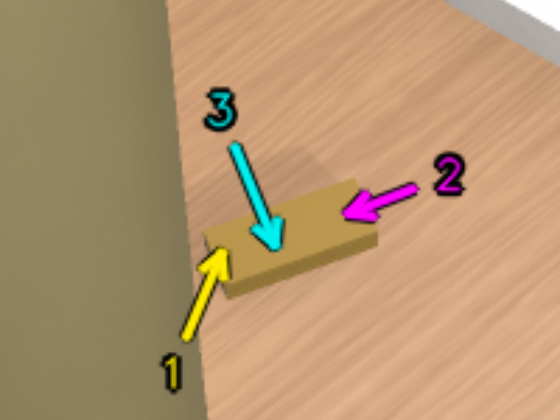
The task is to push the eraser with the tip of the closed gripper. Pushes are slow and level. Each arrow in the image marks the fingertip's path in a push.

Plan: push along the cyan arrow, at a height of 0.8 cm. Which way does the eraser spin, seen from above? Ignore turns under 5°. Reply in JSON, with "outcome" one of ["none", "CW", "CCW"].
{"outcome": "CCW"}

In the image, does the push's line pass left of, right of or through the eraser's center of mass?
Left of it

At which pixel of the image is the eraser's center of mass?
(290, 238)

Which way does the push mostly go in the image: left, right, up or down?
down

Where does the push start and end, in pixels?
From (235, 147) to (275, 245)
